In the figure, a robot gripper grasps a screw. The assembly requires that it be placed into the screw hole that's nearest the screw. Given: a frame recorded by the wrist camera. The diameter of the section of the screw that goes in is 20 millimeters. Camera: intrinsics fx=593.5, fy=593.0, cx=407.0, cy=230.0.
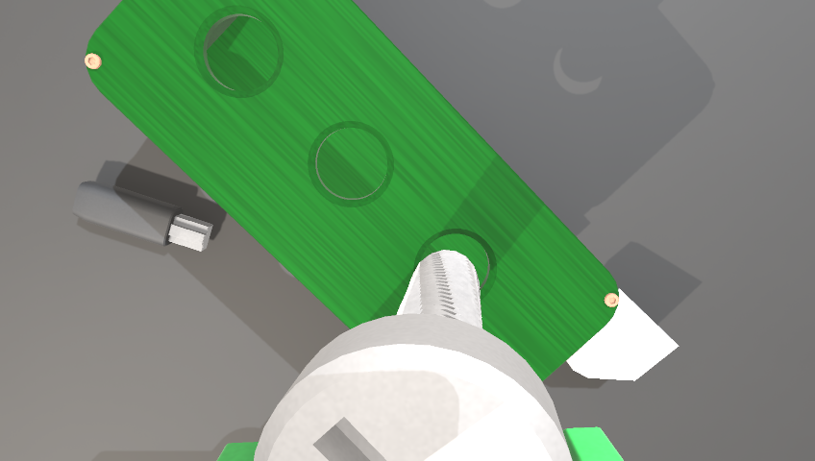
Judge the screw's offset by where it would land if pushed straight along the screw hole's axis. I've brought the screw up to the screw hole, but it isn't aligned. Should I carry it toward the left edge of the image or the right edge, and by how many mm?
The right edge, 4 mm
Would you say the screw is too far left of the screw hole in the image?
Yes
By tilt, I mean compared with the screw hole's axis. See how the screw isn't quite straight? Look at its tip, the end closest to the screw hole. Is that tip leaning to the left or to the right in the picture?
Right
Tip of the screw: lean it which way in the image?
Left
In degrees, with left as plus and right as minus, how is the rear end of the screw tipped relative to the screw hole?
+5°
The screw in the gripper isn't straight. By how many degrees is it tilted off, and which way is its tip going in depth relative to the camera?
4°, tip away from the camera
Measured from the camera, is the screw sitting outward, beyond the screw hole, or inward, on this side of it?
Outward
